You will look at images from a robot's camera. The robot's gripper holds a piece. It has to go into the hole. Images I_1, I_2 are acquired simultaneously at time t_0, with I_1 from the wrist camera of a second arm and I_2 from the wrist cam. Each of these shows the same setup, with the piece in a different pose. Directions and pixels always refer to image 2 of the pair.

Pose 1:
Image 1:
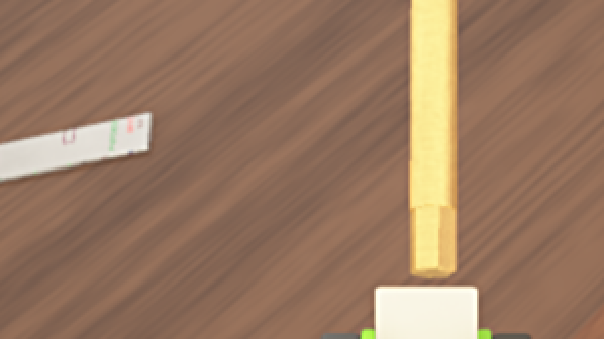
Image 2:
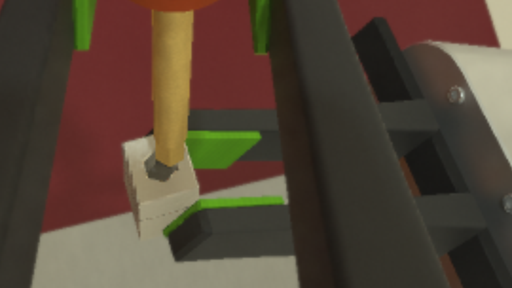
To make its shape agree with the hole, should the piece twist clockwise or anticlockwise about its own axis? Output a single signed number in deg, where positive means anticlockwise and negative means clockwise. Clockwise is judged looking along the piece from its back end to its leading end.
17
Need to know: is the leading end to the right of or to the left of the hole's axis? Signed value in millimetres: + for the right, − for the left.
2.1
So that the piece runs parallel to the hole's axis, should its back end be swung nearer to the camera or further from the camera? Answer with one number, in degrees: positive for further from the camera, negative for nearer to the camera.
0
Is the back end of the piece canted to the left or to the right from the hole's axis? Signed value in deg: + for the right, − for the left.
0
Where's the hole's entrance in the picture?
(160, 165)
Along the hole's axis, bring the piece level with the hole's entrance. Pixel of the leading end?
(169, 157)

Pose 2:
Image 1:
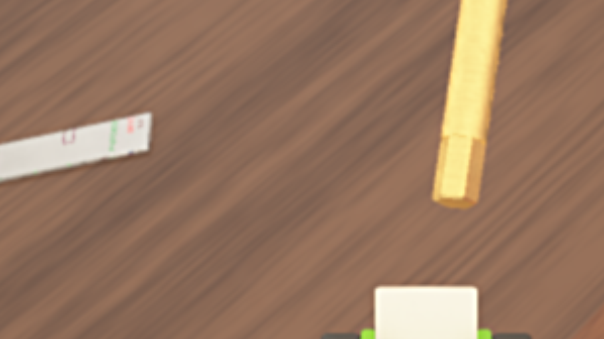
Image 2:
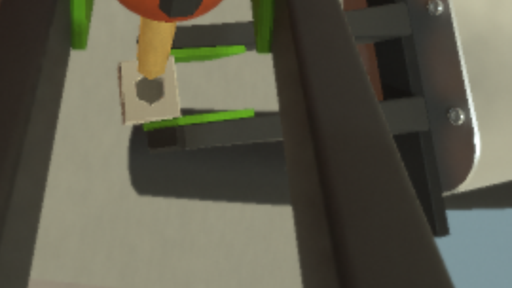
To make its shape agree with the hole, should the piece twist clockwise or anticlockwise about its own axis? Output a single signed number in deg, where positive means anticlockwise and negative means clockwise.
9
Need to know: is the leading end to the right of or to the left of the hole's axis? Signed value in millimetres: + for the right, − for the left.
-0.5
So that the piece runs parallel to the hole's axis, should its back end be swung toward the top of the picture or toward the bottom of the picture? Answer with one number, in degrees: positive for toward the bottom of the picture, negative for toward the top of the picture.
8
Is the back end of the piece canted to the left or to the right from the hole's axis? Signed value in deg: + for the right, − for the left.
-1
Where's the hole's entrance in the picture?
(149, 88)
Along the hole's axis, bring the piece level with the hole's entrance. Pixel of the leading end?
(148, 70)

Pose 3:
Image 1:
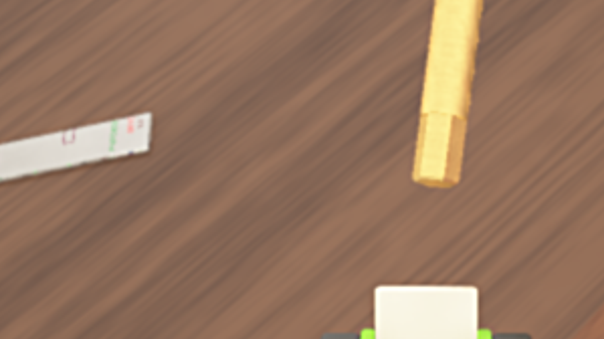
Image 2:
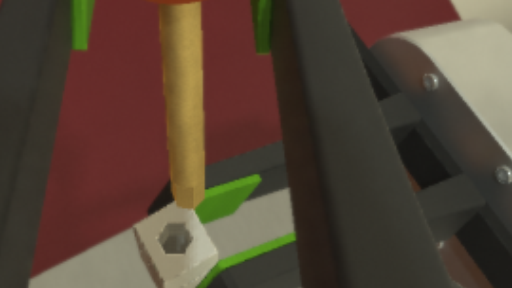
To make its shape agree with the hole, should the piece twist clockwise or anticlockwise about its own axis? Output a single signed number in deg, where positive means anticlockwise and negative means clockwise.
11
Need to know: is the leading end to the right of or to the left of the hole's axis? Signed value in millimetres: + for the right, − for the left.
4.2
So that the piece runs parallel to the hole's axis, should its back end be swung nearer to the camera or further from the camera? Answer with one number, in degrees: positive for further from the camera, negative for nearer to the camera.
-9
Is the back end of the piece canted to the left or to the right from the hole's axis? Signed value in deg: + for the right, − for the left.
2
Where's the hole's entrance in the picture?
(174, 238)
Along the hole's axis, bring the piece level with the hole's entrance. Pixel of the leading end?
(191, 221)

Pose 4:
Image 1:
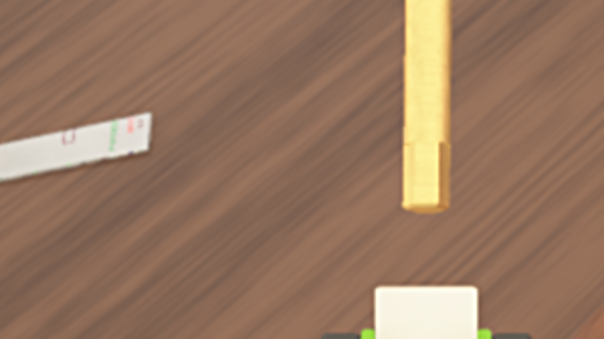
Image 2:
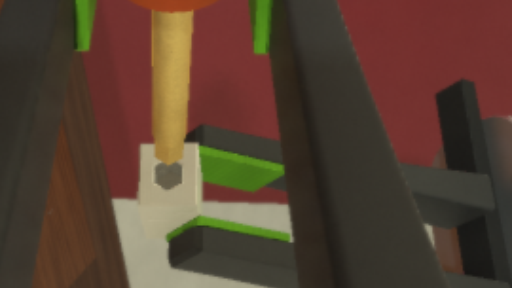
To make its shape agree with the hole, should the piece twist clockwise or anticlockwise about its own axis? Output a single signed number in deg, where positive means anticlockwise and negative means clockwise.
1
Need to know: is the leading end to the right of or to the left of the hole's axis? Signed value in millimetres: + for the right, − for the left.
1.2
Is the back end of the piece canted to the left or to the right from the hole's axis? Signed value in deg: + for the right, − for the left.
5
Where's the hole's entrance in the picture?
(168, 173)
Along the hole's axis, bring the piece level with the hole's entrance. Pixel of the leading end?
(173, 173)
